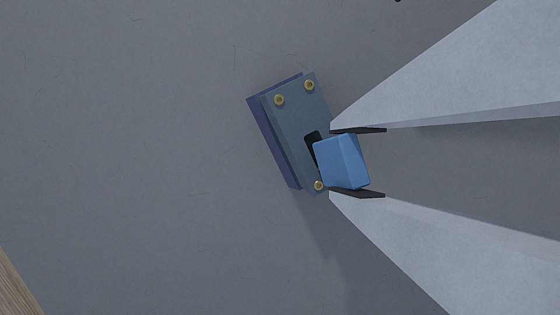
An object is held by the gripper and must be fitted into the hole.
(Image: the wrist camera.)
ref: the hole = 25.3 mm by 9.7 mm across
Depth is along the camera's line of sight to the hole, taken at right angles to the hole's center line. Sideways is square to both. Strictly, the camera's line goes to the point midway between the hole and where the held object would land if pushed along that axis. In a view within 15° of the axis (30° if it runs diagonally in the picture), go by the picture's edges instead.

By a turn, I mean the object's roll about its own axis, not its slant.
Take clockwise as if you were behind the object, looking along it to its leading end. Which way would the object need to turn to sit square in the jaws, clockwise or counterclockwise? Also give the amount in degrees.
clockwise, 17°
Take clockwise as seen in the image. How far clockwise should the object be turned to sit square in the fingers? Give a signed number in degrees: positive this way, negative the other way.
17
